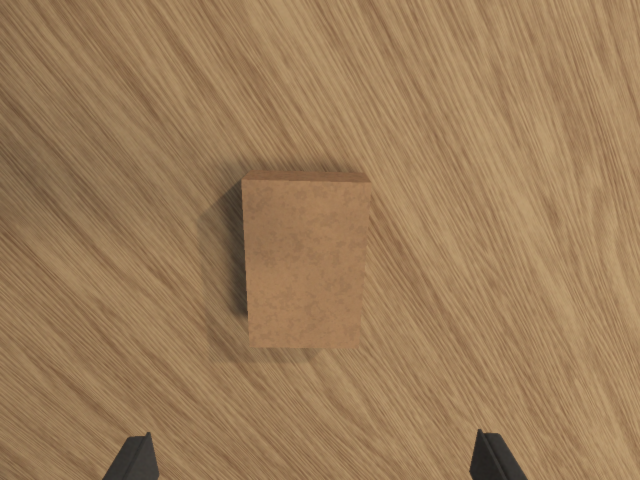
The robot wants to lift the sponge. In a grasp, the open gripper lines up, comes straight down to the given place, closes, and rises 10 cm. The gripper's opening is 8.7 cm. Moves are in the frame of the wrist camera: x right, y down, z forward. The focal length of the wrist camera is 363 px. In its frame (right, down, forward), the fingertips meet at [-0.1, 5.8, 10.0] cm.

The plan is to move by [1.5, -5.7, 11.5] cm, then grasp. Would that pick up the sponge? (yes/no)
no

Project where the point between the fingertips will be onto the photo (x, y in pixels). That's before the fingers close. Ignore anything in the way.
[343, 242]

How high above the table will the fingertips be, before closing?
0.4 cm

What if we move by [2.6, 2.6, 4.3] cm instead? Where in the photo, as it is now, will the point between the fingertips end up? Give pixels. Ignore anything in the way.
[381, 454]
